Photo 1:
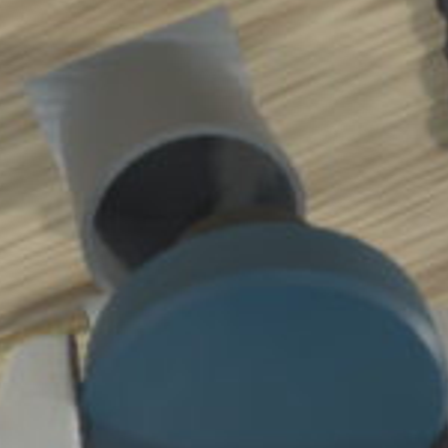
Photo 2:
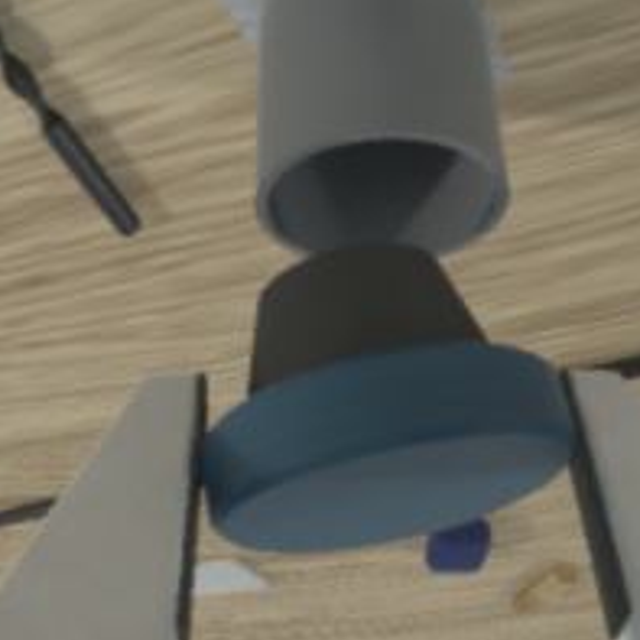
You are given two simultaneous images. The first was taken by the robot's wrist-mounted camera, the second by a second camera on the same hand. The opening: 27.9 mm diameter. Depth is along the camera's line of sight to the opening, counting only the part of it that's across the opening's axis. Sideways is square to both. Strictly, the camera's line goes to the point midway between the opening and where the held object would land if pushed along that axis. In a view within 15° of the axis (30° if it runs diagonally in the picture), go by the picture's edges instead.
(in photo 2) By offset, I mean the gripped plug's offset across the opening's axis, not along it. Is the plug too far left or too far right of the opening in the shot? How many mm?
Left, 4 mm
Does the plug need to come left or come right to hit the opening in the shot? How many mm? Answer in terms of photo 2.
Right, 4 mm
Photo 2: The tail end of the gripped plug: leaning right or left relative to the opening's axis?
right
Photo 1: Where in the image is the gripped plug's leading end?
x=249, y=279
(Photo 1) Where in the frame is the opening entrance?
x=196, y=228
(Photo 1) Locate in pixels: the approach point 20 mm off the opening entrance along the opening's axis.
x=233, y=325
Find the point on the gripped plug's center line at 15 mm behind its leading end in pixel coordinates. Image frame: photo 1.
x=260, y=361
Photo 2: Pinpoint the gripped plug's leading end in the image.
x=350, y=292
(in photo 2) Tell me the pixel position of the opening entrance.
x=382, y=207
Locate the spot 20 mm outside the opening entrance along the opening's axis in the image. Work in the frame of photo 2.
x=390, y=361
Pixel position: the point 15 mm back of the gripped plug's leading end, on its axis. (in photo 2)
x=377, y=413
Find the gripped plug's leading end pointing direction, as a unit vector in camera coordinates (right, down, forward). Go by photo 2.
[-0.16, -0.77, 0.61]
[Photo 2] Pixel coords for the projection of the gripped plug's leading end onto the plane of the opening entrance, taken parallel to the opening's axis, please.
x=347, y=206
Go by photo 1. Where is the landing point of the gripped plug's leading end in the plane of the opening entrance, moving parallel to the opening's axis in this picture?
x=227, y=227
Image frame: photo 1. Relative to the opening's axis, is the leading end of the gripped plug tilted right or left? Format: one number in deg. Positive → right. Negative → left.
9.2
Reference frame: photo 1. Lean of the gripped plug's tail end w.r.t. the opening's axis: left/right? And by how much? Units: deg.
9.2° left
